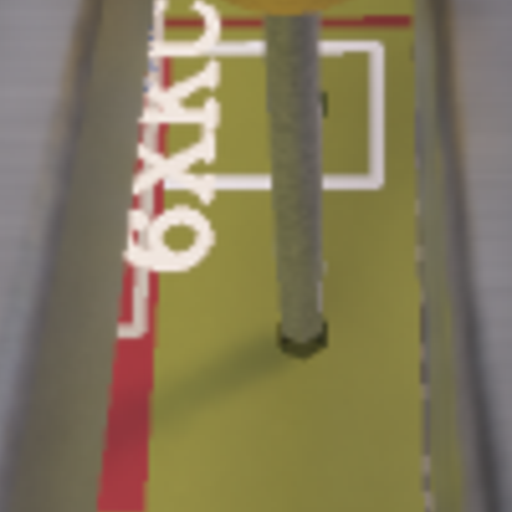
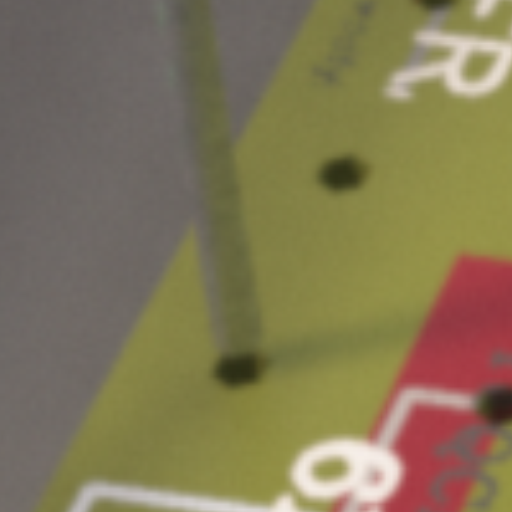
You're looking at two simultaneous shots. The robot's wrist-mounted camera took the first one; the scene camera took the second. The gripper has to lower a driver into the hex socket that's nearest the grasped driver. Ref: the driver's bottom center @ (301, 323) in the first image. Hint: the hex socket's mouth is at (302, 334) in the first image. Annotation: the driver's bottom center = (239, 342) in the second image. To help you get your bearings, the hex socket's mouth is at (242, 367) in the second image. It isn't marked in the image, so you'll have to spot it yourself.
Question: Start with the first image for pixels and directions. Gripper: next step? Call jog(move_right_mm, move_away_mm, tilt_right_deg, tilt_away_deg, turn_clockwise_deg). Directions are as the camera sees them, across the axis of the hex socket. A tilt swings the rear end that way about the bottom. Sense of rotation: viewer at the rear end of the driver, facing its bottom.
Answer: jog(0.0, 0.2, 0, 0, 0)
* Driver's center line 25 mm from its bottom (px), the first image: (296, 184)
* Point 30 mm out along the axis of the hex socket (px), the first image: (295, 165)
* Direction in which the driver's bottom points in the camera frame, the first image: [-0.01, 0.65, 0.76]
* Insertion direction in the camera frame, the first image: [-0.01, 0.66, 0.75]
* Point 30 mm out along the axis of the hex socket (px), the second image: (196, 93)
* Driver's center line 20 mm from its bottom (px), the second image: (209, 160)
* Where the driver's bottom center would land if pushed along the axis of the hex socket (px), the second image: (243, 365)
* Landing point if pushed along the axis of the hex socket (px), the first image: (302, 336)
